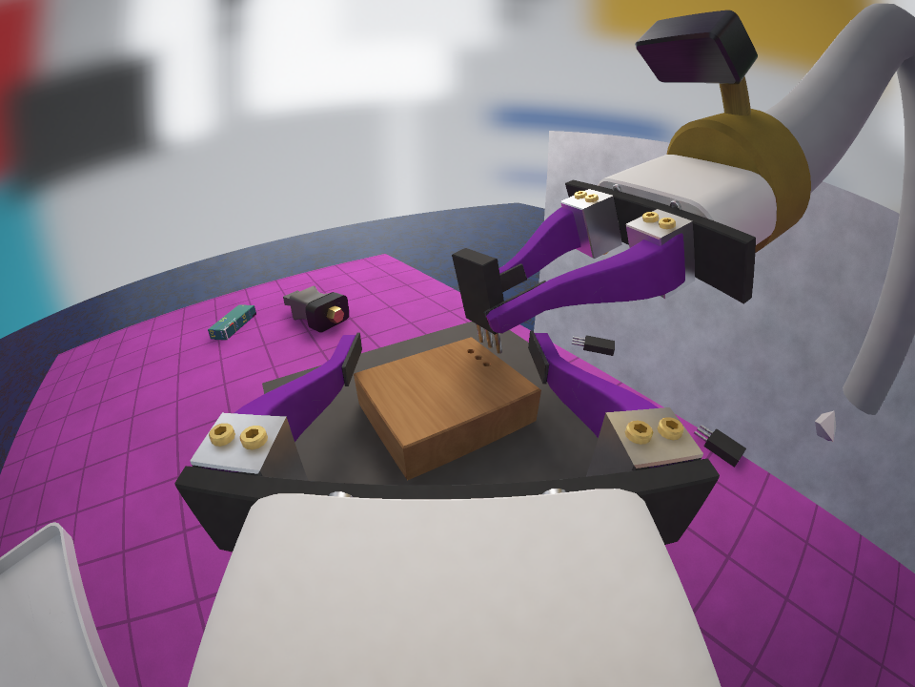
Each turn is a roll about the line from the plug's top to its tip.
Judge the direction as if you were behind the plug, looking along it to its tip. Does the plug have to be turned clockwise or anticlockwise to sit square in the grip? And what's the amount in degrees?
18° clockwise
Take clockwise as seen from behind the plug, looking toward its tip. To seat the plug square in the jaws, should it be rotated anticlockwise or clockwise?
clockwise
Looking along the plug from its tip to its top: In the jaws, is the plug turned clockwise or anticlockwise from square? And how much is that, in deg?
18° clockwise
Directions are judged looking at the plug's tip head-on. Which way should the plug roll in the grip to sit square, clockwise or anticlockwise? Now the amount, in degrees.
18° anticlockwise
